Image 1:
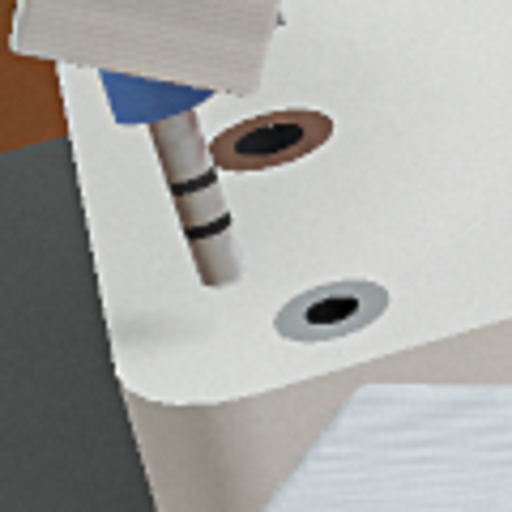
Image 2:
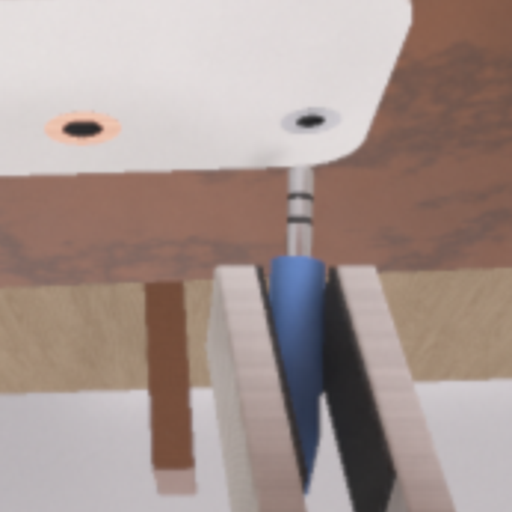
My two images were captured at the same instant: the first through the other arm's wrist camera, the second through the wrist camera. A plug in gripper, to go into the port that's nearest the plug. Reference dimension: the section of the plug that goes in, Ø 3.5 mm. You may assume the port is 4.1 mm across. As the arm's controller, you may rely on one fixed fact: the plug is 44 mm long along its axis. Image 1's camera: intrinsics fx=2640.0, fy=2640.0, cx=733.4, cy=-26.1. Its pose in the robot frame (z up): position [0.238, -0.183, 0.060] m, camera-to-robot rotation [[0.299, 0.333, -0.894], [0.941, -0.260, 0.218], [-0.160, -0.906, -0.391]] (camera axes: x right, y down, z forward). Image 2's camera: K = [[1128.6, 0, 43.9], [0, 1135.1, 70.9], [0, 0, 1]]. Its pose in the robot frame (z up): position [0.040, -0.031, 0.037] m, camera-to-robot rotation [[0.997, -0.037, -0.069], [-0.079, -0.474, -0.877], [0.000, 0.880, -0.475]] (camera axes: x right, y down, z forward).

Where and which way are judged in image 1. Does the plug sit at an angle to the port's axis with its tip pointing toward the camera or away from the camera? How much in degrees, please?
toward, 8°
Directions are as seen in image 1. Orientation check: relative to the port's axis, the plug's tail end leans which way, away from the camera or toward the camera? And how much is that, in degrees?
away, 8°
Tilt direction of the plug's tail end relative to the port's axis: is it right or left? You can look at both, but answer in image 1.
left
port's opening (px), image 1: (331, 310)
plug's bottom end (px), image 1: (226, 281)
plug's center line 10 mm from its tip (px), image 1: (183, 155)
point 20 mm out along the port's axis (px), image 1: (268, 65)
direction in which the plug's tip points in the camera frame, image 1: [0.25, 0.93, 0.28]
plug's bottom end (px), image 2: (301, 168)
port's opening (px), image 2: (310, 121)
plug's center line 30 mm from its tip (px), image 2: (293, 381)
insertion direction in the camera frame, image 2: [0.00, -0.88, 0.48]
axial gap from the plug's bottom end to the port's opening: 0.0042 m
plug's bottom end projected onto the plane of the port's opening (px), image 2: (298, 141)
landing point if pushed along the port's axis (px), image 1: (240, 331)
